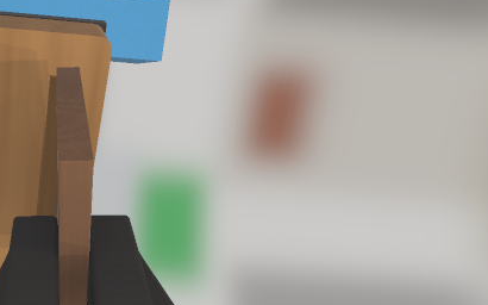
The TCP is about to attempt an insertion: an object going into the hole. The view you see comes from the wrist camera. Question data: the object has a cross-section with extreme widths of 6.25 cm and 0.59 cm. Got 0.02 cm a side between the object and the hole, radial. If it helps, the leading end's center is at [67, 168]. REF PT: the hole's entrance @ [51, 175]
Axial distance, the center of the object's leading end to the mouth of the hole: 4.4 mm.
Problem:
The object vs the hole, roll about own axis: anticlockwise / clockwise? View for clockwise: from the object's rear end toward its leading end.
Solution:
anticlockwise
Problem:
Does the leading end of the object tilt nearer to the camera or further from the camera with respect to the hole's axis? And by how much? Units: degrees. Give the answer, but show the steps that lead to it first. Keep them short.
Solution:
If it were straight, the object would be seen about 29° from end-on
It's seen about 33° from end-on
Its rear end leans 33 - 29 = 4° further from the camera, so its leading end points nearer to the camera
Final answer: 4 degrees nearer
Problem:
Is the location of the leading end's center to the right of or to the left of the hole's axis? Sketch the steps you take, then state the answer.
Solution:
Leading end at [67, 168], hole at [51, 175]
Gap along the axis ≈ 4.4 mm
Pushed straight in, it lands at [66, 161]
Its miss has a component of 15.8 px to the right
Scale that way ≈ 3.2 px/mm
Offset = 15.8 / 3.2 = 4.9 mm
Final answer: right
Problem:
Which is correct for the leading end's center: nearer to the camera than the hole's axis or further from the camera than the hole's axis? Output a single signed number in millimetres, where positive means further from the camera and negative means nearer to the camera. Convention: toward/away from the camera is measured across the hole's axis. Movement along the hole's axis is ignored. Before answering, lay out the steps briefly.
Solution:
Leading end at [67, 168], hole at [51, 175]
Gap along the axis ≈ 4.4 mm
Pushed straight in, it lands at [66, 161]
Its miss has a component of 13.7 px nearer to the camera
Scale that way ≈ 2.81 px/mm
Offset = 13.7 / 2.81 = 4.9 mm
Final answer: -4.9
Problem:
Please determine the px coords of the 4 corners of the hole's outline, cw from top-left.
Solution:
[50, 76], [72, 78], [52, 253], [34, 252]
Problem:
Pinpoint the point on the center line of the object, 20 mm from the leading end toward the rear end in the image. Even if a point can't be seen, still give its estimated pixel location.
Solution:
[69, 210]
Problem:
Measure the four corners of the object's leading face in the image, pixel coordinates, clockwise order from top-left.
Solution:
[56, 67], [79, 66], [75, 245], [58, 245]
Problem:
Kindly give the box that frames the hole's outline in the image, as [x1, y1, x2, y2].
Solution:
[34, 76, 72, 253]
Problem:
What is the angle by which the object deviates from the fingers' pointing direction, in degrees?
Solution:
4
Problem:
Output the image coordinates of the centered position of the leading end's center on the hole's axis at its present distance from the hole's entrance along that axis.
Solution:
[51, 183]
